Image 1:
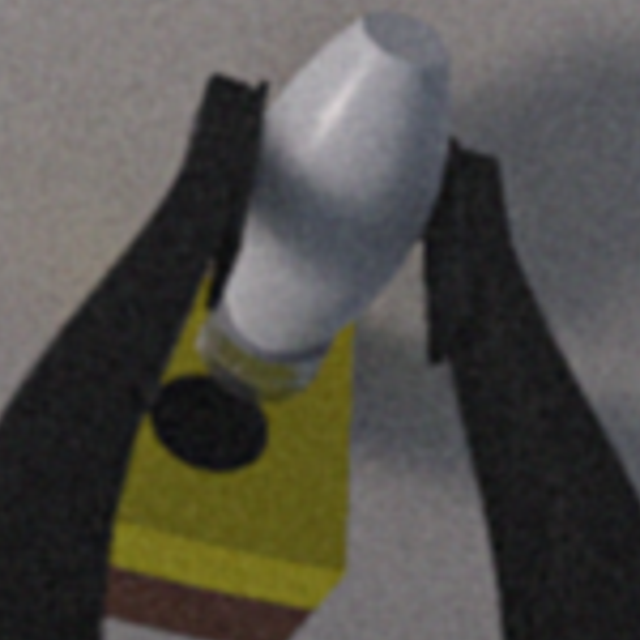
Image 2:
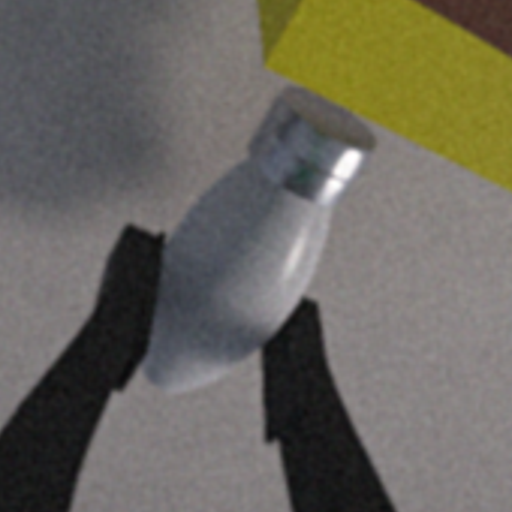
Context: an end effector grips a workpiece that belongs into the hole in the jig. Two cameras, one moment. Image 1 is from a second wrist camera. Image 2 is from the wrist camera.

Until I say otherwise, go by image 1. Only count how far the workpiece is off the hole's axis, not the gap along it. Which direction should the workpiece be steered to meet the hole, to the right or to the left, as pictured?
It should be steered to the left.
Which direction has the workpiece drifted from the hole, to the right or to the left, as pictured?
It has drifted to the right.
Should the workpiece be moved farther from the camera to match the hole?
No
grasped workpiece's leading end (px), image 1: (256, 357)
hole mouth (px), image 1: (209, 421)
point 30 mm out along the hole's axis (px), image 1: (265, 301)
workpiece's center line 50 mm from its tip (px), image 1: (373, 108)
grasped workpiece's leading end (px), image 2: (330, 116)
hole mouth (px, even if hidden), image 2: (395, 85)
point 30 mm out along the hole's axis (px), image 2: (292, 242)
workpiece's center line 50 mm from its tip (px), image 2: (190, 335)
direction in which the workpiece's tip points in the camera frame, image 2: [0.47, -0.82, -0.32]
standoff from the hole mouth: 1.1 cm
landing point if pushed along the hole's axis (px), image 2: (366, 59)
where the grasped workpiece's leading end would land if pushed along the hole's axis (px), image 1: (237, 396)
